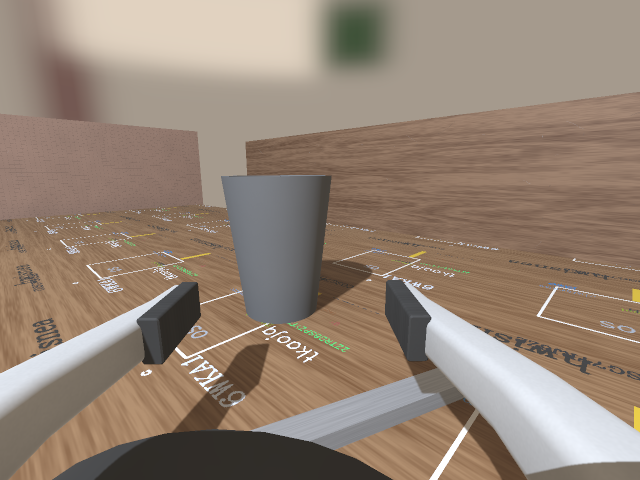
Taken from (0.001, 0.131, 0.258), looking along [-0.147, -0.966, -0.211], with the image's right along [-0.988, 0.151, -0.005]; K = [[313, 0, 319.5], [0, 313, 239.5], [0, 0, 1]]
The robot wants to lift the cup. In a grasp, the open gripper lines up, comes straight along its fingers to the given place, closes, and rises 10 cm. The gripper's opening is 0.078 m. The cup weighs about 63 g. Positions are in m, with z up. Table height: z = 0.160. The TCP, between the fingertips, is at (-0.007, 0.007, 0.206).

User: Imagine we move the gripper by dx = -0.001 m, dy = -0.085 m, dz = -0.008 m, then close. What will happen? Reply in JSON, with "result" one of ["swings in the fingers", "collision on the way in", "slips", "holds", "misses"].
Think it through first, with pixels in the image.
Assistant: Open fingertips: (230, 262) and (343, 261)
Their height above the table: 0.038 m
Way in: clear.
The fingers overlap it by 0.022 m from their tips.
Width at the pads: 0.056 m
Once gripped, the pads press on it about 20° from head-on.
Weight: about 63 g
Center of mass: (279, 247)
The pads can hold that.
Answer: {"result": "holds"}

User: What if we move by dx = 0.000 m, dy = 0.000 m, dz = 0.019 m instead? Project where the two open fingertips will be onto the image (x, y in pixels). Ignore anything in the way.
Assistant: (195, 255) and (387, 253)

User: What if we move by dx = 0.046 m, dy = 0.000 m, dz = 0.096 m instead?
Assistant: (30, 37) and (264, 37)

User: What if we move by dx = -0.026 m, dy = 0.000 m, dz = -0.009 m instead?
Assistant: (263, 314) and (441, 312)

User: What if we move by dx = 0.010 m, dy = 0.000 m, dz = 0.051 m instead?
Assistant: (159, 176) and (364, 175)
